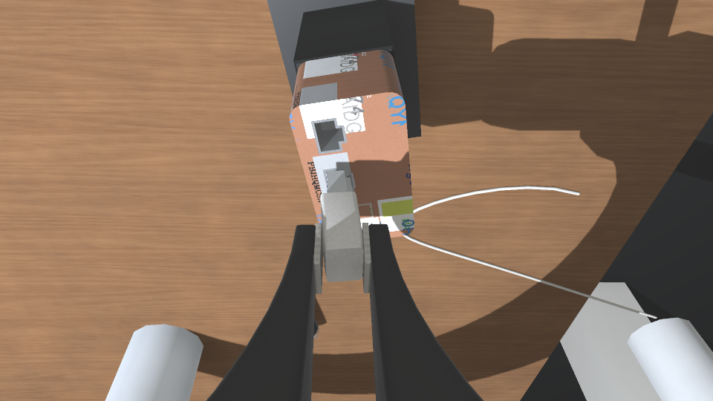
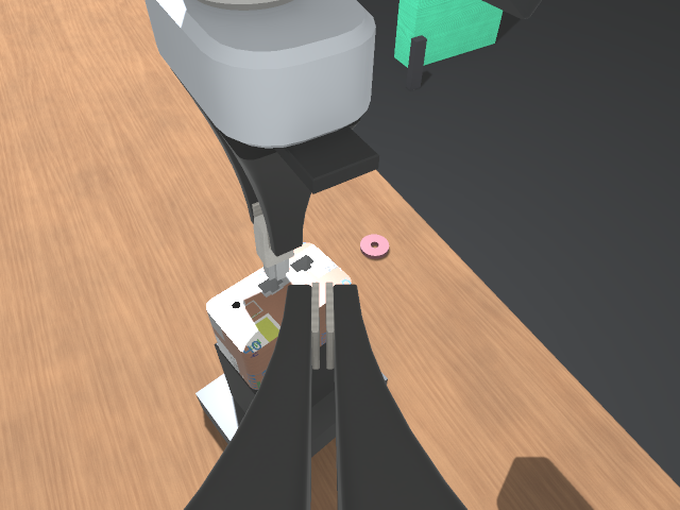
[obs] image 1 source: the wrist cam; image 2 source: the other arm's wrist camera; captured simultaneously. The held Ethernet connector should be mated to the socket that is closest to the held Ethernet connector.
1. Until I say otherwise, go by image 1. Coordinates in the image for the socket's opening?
[337, 182]
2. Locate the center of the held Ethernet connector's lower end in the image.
[335, 182]
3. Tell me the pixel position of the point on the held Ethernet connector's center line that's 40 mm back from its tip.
[344, 263]
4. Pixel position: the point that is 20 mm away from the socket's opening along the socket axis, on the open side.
[337, 216]
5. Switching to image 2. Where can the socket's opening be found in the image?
[270, 283]
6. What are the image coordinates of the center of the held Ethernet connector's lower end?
[276, 271]
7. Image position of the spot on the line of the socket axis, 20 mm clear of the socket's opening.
[266, 259]
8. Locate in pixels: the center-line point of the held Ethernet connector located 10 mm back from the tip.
[275, 260]
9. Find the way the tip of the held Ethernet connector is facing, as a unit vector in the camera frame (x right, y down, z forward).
[-0.05, 0.61, 0.79]
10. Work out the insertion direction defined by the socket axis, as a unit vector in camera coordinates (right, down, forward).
[-0.01, 0.65, 0.76]
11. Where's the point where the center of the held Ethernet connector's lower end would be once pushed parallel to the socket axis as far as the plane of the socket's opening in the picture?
[277, 279]
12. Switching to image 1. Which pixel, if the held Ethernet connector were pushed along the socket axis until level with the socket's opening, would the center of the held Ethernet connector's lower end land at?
[335, 172]
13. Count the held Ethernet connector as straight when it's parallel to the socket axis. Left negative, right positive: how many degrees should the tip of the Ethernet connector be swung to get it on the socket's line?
4°
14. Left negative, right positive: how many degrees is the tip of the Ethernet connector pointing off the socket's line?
-4°
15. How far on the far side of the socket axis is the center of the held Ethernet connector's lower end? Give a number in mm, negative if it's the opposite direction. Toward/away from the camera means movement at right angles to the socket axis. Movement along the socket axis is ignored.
-4.8
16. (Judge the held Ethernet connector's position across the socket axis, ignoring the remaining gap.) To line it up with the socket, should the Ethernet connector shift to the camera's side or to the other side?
the other side
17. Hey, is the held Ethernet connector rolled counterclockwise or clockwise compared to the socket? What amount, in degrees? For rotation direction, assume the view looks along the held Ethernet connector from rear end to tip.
Clockwise, 9 degrees
